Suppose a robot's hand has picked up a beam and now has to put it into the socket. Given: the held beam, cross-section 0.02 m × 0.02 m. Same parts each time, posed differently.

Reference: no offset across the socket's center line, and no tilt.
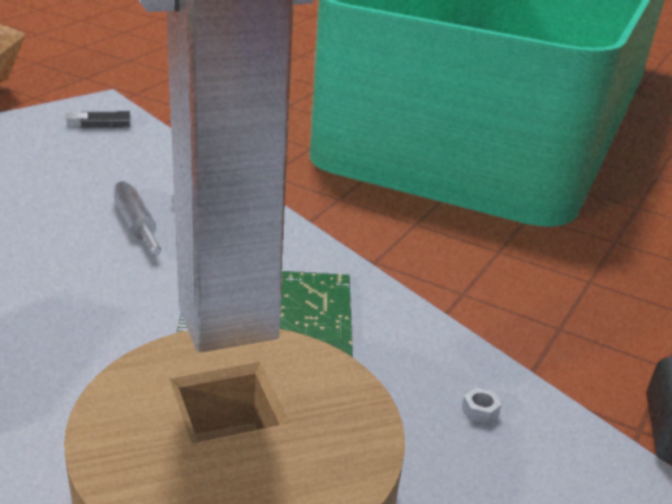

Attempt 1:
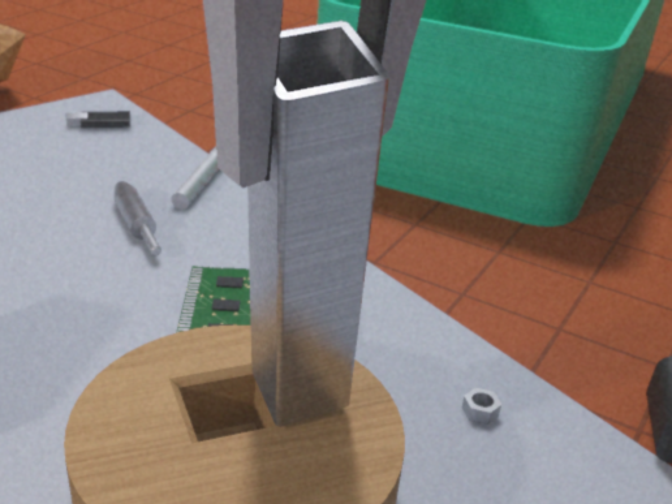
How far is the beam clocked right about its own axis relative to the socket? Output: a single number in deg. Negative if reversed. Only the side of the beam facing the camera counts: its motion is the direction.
+2.1
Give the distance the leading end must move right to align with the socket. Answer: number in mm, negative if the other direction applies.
-18.2
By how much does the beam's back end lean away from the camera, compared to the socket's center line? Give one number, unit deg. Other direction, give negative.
-12.5
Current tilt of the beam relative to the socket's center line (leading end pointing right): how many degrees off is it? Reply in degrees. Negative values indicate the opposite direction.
+1.3
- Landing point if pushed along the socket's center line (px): (299, 398)
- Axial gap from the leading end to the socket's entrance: 4.0 mm

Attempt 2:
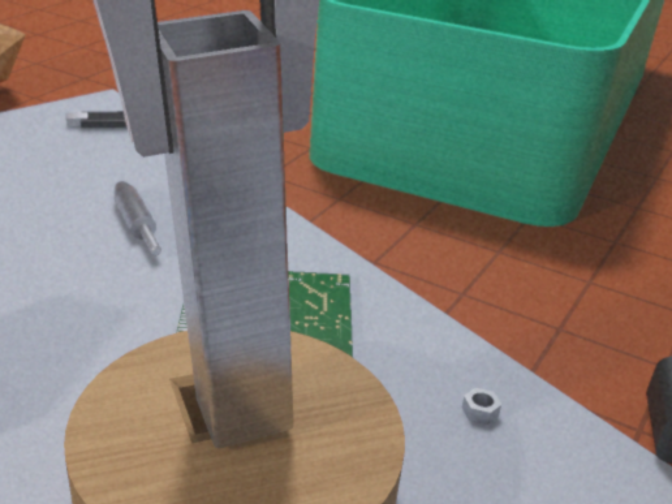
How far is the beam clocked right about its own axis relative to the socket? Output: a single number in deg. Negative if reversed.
0.0
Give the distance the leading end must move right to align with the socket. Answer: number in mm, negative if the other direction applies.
-4.0
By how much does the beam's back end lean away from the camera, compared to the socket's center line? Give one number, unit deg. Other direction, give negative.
-2.0
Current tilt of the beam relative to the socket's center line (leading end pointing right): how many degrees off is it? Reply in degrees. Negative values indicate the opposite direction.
+4.1
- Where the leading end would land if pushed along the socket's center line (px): (243, 419)
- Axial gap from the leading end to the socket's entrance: 2.9 mm

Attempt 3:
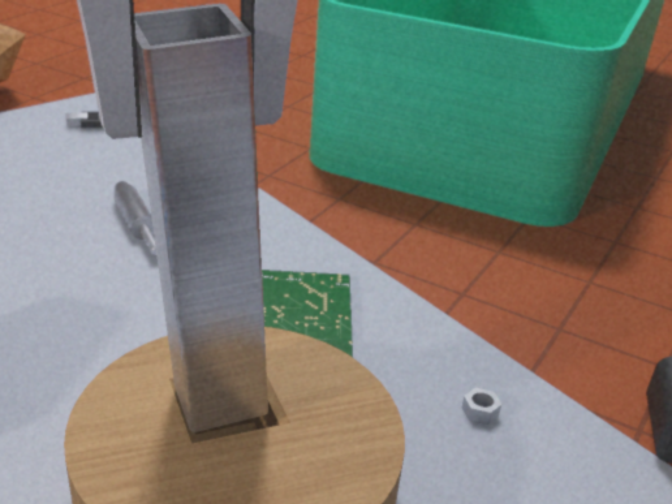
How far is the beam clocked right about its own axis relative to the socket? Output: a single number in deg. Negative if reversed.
-0.2
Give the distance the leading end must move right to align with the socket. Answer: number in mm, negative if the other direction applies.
+2.0
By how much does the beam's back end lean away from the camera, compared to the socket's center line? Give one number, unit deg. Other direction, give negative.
-1.5
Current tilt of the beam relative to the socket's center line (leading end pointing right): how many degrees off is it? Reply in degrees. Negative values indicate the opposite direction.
+3.5
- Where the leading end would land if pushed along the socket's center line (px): (220, 403)
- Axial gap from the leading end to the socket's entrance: 2.2 mm

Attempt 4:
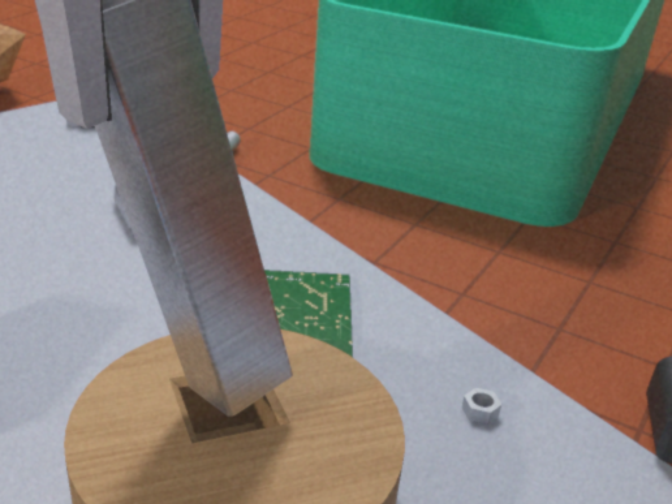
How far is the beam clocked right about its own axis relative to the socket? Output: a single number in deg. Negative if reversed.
+19.3
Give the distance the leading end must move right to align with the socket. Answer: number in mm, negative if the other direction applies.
-3.0
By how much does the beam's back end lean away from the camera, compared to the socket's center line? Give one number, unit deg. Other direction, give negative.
+3.1
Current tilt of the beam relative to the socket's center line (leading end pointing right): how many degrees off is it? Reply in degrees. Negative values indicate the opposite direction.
+14.6
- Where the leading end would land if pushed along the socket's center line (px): (240, 405)
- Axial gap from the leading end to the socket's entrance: 8.3 mm

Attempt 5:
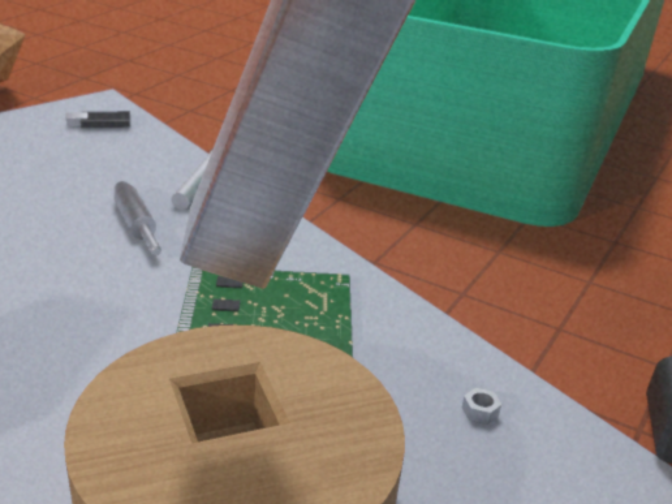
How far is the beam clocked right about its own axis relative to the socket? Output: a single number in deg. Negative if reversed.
-19.8
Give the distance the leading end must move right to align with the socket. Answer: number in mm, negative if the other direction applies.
0.0
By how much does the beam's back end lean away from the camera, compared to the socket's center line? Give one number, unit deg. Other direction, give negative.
-12.7
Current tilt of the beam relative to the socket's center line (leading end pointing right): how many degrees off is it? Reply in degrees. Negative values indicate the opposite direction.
-18.0
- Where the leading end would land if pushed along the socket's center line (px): (228, 399)
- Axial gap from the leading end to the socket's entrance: 46.1 mm

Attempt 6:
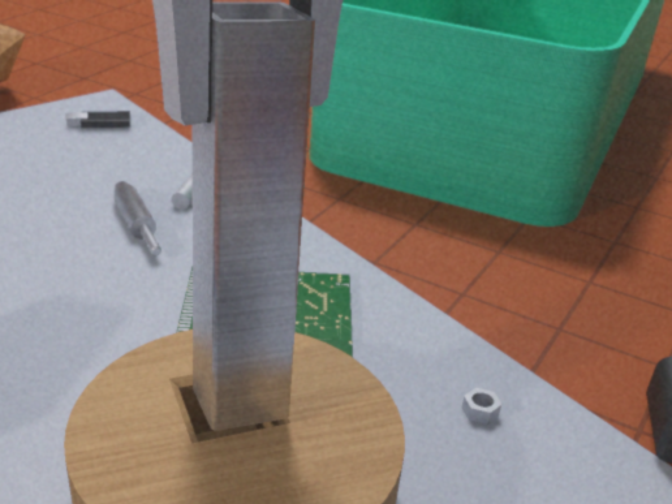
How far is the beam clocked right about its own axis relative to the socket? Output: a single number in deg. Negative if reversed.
+0.8
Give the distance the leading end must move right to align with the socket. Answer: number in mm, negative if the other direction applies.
-3.1
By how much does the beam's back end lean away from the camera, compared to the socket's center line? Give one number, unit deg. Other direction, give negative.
+6.3
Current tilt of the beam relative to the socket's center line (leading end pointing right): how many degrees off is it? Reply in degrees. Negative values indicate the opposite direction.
-1.0
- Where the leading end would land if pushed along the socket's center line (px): (240, 407)
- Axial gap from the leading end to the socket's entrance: 2.2 mm

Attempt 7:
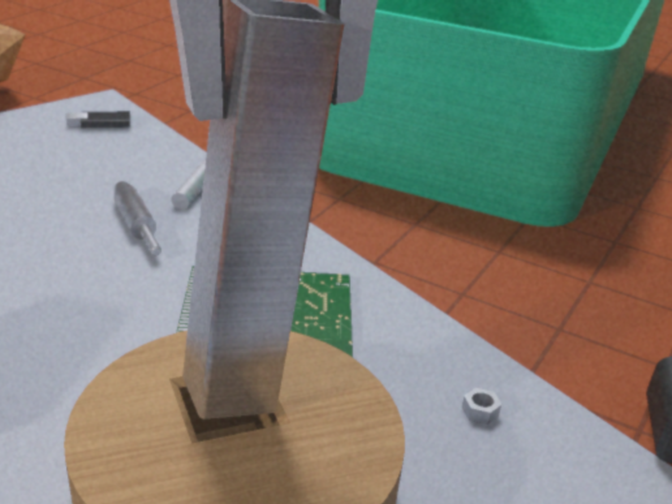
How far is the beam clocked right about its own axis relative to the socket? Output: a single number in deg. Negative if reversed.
0.0
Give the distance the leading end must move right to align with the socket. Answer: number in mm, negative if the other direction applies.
-0.2
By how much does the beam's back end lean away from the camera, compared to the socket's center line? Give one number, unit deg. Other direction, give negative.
+6.2
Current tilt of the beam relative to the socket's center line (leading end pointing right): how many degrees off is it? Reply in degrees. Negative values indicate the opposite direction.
-6.6
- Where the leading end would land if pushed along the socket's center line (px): (228, 399)
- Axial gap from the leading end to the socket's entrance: 2.5 mm
